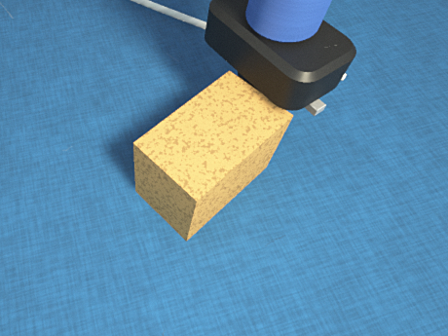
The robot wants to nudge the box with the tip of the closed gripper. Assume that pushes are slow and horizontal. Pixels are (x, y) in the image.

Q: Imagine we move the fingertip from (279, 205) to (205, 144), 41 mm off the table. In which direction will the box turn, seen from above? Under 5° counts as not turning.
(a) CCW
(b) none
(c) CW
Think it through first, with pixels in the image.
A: In the image, it goes mostly left.
The center of mass is at (207, 156). Projected to the push's height, it's at (209, 148).
The push's line passes through the center of mass.
Pushing left, through the center of mass, slides it with almost no turn.
Answer: b
